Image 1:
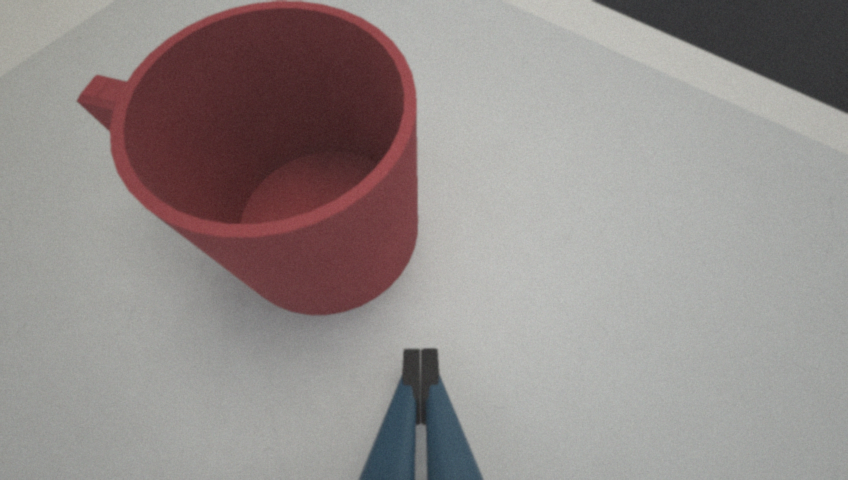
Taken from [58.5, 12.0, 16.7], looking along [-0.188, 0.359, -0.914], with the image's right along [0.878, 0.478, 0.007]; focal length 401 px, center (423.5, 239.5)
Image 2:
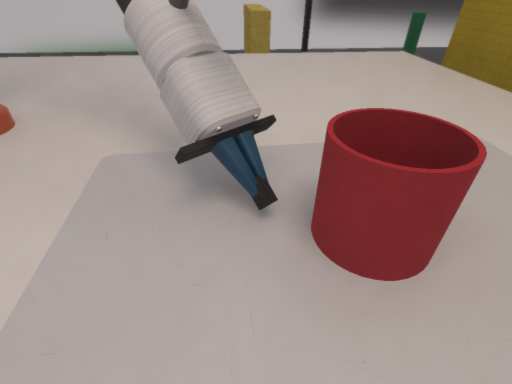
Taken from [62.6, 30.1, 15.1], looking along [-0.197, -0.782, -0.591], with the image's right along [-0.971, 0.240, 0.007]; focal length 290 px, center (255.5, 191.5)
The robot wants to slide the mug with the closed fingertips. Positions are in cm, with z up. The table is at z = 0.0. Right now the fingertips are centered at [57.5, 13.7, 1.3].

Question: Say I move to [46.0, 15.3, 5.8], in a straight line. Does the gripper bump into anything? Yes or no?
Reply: Yes

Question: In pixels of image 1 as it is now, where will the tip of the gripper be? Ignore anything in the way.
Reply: [141, 129]

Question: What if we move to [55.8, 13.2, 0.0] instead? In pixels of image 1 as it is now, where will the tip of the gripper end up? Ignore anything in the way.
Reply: [376, 355]

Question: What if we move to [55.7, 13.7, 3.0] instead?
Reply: [374, 327]

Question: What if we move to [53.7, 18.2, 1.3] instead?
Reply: [392, 220]
